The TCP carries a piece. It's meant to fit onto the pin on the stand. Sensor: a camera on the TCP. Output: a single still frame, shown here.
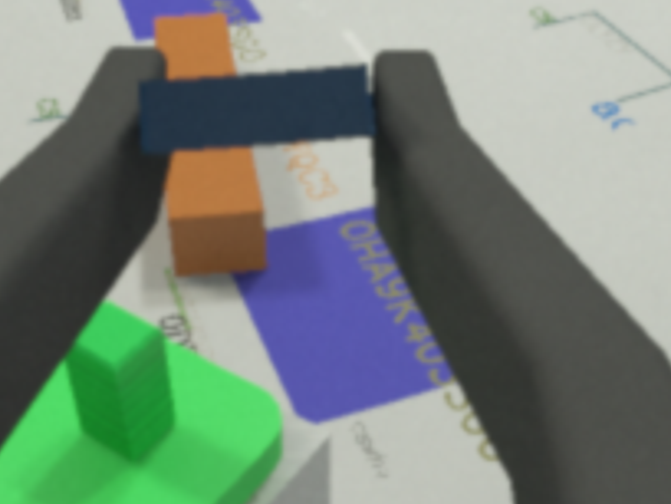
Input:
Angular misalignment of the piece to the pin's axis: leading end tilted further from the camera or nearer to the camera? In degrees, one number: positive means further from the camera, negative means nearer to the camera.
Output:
-35

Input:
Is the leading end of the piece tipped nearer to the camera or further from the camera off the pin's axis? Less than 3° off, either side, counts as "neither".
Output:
nearer

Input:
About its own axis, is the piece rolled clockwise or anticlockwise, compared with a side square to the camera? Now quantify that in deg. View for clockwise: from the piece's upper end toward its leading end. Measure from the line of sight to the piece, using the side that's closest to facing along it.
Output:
clockwise, 5°

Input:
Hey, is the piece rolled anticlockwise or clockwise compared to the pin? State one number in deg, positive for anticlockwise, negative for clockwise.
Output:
32

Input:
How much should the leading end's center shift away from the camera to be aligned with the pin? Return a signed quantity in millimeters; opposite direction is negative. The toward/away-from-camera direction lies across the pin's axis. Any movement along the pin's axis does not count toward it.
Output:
14.3

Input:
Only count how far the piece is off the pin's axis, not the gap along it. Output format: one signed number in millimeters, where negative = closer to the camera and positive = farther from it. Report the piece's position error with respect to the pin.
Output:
-14.3
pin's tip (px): [110, 331]
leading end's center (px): [267, 143]
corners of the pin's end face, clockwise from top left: [65, 335], [107, 300], [156, 327], [113, 364]
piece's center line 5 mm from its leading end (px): [264, 105]
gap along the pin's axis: 47.2 mm
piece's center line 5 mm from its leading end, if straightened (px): [266, 111]
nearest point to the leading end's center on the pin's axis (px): [73, 97]
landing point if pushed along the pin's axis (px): [278, 380]
